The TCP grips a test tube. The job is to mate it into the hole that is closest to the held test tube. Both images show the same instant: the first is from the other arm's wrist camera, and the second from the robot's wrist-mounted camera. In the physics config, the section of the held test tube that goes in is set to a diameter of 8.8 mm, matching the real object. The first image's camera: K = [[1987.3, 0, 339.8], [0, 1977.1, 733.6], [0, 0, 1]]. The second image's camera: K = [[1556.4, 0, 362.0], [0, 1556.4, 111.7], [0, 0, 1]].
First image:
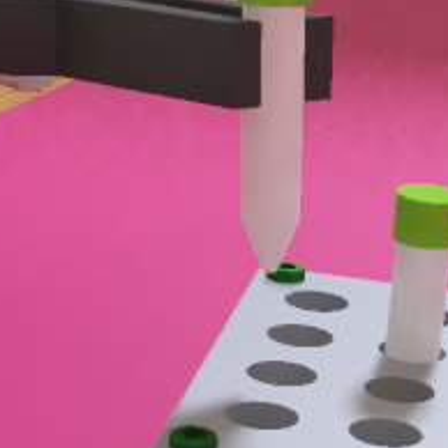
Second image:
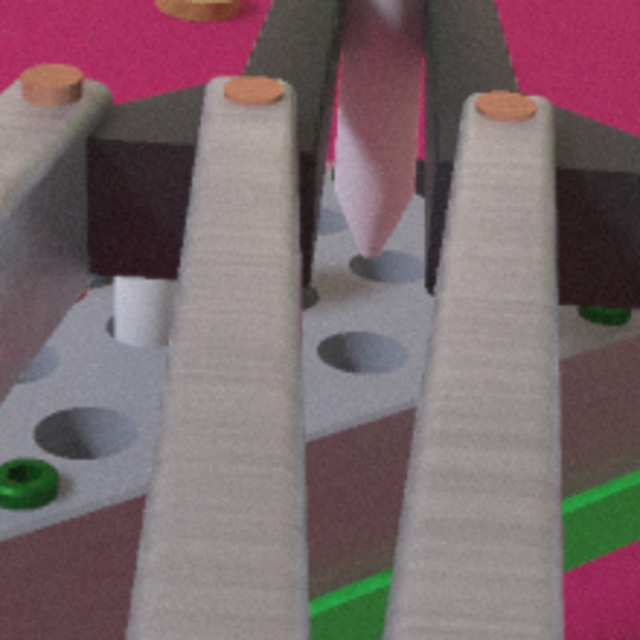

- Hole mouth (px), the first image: (281, 373)
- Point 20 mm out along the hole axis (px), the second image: (374, 193)
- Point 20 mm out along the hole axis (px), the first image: (292, 243)
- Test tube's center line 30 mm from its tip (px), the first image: (273, 60)
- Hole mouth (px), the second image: (362, 352)
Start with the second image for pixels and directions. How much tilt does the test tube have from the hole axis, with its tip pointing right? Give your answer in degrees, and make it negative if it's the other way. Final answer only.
0
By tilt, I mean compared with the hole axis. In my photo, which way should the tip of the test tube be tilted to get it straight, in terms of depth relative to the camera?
Toward the camera
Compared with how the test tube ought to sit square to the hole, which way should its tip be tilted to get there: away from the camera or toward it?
Toward it
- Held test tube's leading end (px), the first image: (269, 270)
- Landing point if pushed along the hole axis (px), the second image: (361, 370)
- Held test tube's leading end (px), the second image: (370, 253)
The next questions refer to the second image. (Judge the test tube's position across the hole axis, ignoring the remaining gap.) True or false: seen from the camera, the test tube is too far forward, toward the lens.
True
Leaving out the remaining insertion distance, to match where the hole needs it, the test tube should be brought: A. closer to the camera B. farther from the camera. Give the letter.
B
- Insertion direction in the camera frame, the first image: [-0.10, 0.86, 0.51]
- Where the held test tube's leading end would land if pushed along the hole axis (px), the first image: (262, 364)
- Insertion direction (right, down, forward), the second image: [-0.06, 0.95, 0.31]
